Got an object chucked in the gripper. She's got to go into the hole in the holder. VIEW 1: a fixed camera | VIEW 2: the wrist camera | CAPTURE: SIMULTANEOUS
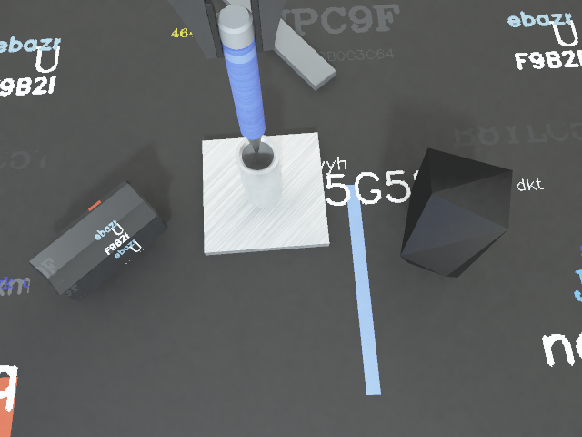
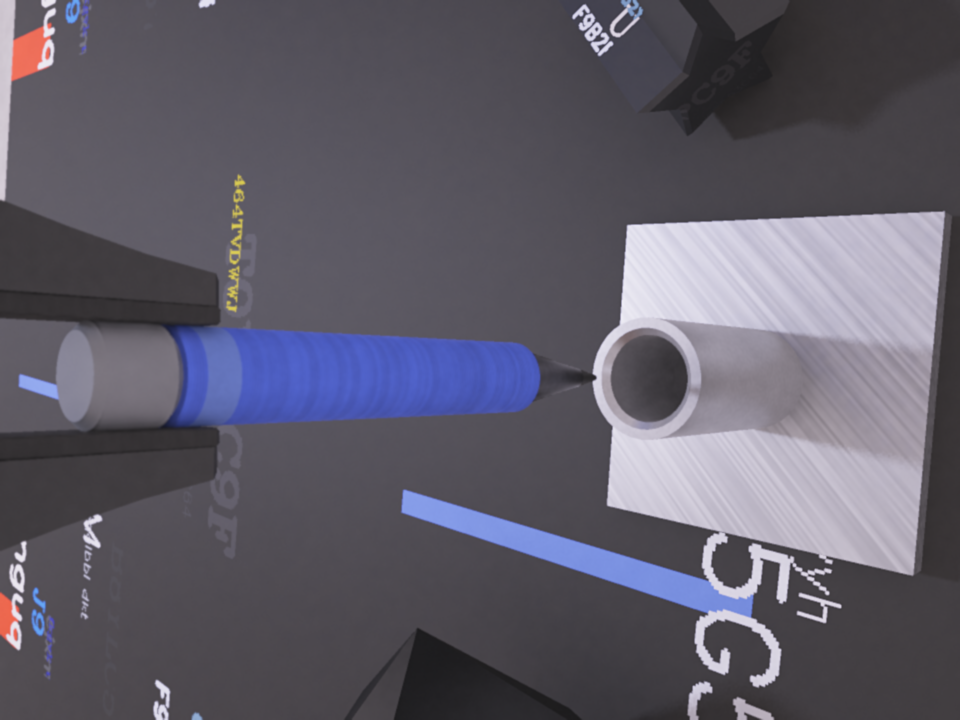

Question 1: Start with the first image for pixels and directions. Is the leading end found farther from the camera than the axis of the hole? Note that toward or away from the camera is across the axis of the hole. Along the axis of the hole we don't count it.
no
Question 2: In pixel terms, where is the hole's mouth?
[257, 154]
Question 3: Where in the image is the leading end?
[256, 152]
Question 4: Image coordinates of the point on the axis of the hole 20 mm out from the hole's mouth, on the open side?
[254, 135]
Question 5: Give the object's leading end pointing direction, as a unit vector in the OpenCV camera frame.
[0.01, 0.32, 0.95]
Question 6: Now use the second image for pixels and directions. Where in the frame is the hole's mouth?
[644, 378]
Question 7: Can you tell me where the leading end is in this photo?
[594, 377]
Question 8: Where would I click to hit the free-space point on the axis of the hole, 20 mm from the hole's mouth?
[584, 378]
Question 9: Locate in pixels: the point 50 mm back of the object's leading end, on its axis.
[393, 376]
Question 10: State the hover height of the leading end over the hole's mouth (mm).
10.6 mm
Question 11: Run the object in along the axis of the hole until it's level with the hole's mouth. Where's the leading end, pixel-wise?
[625, 377]
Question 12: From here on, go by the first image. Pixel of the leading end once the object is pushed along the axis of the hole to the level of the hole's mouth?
[258, 161]
